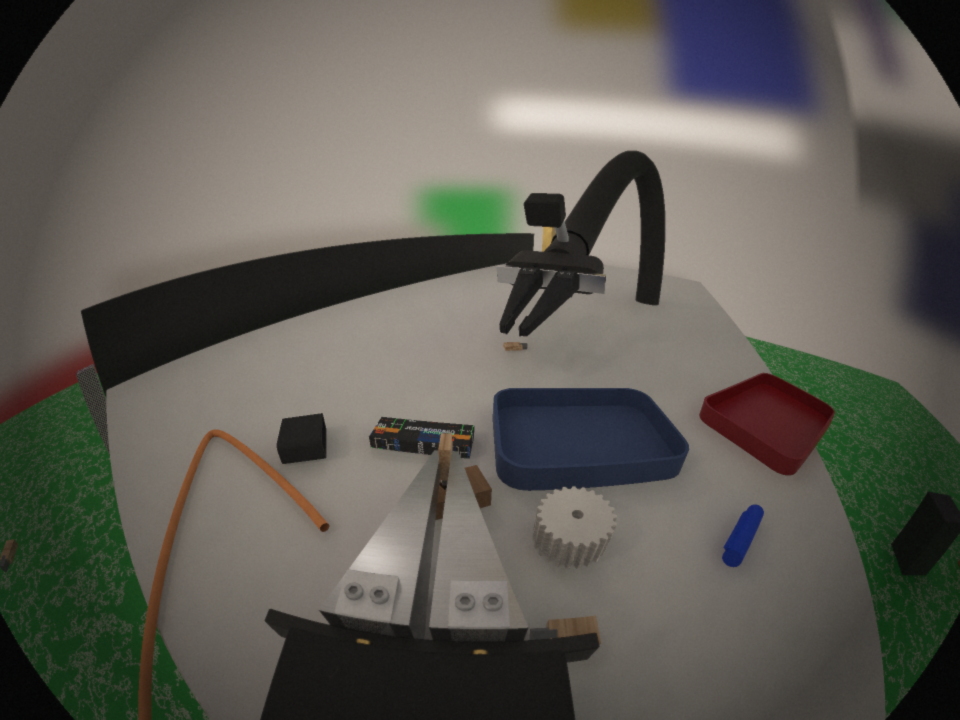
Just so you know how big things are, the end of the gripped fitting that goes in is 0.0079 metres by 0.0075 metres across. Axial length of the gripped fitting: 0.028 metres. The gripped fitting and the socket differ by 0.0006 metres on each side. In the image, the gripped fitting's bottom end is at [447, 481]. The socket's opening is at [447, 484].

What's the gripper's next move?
Turn the gripped fitting 22 degrees anticlockwise, as seen from its tail end. Then guide it straight in.
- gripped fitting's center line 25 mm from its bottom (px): [445, 446]
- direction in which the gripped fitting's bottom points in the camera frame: [-0.02, 0.92, 0.39]
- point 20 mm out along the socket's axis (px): [445, 456]
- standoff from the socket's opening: 2 mm
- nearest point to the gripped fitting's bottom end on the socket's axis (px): [447, 481]
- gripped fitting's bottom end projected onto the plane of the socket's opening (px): [447, 484]
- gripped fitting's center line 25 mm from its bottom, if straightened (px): [445, 446]
